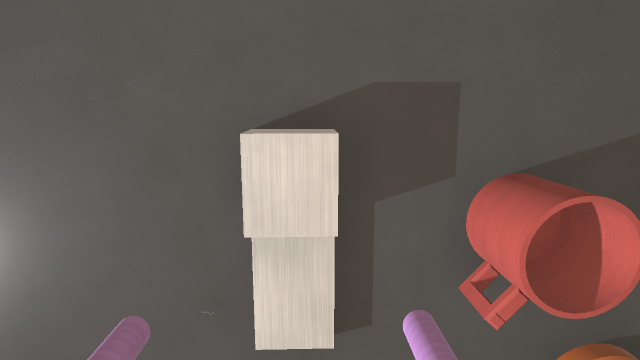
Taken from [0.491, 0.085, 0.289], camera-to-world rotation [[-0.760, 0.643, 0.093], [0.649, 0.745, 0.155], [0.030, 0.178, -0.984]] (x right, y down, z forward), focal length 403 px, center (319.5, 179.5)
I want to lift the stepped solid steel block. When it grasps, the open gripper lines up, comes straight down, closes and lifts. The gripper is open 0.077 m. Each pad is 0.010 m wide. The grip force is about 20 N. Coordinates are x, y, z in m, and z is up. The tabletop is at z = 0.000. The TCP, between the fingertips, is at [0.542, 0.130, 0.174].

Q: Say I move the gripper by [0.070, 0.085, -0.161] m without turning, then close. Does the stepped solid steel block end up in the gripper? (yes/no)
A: no
